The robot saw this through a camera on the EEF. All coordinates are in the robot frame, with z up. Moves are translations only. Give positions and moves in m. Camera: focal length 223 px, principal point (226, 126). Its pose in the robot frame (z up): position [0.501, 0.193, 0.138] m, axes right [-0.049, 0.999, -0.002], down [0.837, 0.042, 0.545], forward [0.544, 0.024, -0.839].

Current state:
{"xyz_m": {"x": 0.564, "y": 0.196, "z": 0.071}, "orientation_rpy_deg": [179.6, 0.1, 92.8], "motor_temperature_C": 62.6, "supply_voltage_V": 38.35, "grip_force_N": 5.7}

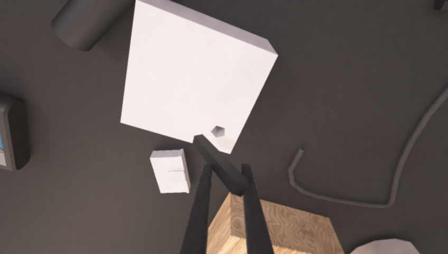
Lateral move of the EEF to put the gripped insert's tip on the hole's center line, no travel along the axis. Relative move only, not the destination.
{"x": 0.003, "y": 0.010, "z": 0.000}
